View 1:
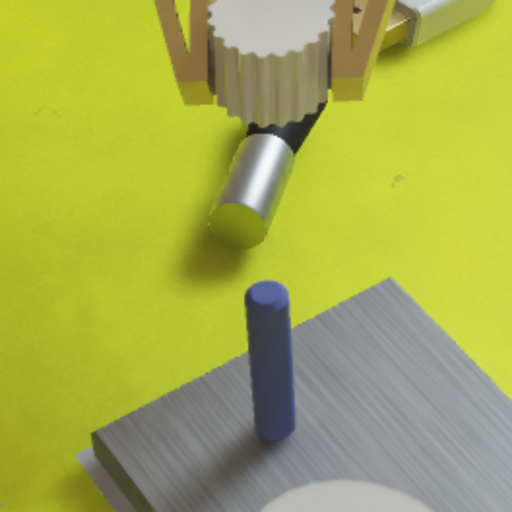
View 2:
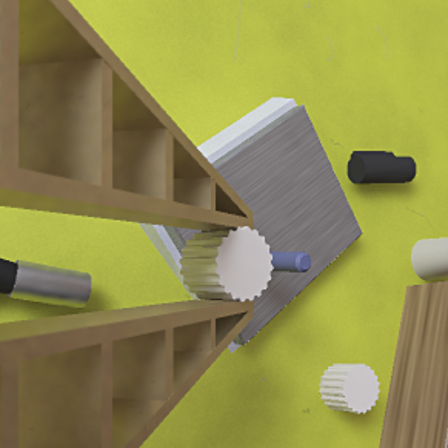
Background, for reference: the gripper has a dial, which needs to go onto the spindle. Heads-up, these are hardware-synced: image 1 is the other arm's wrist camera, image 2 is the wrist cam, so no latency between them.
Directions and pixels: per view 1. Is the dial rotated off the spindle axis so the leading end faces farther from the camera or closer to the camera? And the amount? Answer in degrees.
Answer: farther, 5°
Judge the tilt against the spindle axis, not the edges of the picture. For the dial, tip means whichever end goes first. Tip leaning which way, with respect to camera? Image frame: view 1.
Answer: Away from the camera.
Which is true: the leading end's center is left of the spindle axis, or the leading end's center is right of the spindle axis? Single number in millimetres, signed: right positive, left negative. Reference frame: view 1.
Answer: 3
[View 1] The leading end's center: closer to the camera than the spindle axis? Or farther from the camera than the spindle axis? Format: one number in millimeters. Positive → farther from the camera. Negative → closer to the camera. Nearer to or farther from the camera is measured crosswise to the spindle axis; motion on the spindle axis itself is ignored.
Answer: 37
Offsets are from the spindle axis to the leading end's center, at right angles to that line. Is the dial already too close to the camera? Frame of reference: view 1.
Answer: No
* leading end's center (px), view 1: (271, 82)
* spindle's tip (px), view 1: (266, 292)
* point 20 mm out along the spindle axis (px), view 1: (259, 188)
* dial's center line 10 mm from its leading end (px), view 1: (271, 32)
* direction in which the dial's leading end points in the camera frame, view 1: [0.16, 0.51, 0.85]
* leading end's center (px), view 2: (209, 265)
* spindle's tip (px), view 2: (305, 262)
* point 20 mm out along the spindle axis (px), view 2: (353, 263)
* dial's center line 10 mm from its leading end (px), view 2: (234, 264)
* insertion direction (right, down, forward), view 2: [-0.67, -0.02, 0.74]
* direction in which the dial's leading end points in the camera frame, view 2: [-0.73, 0.02, 0.69]
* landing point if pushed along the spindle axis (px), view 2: (198, 264)
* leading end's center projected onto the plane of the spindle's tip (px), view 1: (273, 109)
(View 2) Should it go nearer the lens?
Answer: No
